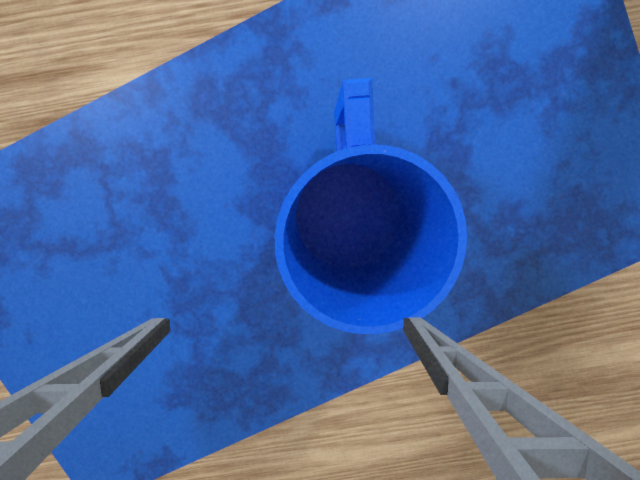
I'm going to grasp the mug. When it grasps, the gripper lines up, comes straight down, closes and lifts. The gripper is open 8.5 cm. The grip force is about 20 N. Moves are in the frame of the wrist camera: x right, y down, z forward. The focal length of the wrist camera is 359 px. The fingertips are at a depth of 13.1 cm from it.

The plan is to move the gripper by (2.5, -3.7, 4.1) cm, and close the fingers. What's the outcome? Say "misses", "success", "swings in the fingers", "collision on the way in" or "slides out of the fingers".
collision on the way in

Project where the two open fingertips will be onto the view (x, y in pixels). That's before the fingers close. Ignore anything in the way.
(258, 226) and (434, 226)

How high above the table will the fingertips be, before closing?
7.6 cm

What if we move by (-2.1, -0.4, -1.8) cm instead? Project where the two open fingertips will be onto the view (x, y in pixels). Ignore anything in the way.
(79, 326) and (349, 325)

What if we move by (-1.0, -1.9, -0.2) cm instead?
(140, 272) and (376, 272)

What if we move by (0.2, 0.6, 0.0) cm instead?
(175, 342) and (407, 341)
